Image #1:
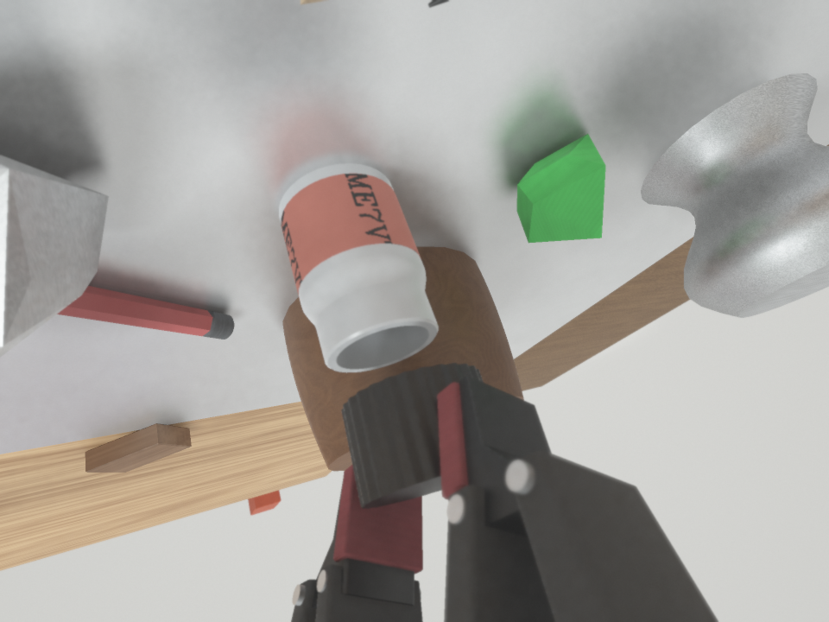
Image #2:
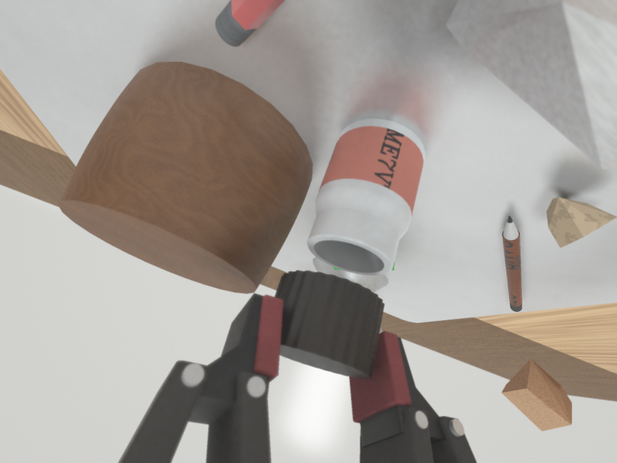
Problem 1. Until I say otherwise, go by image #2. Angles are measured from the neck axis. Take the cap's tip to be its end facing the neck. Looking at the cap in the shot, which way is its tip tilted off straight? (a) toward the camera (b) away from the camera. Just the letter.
b
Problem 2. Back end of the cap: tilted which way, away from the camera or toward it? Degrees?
Toward the camera, 3°
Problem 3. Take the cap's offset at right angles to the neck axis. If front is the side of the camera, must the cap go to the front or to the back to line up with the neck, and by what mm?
To the front, 4.2 mm.
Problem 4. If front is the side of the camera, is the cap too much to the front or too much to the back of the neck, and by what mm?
Too much to the back, 4.2 mm.
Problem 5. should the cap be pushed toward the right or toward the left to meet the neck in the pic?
toward the right
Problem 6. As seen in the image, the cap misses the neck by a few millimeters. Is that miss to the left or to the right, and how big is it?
To the left, 2.1 mm
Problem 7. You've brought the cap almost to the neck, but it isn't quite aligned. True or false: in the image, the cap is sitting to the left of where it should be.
True
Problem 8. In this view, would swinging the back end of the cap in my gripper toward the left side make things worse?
No
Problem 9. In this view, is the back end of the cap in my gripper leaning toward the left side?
No
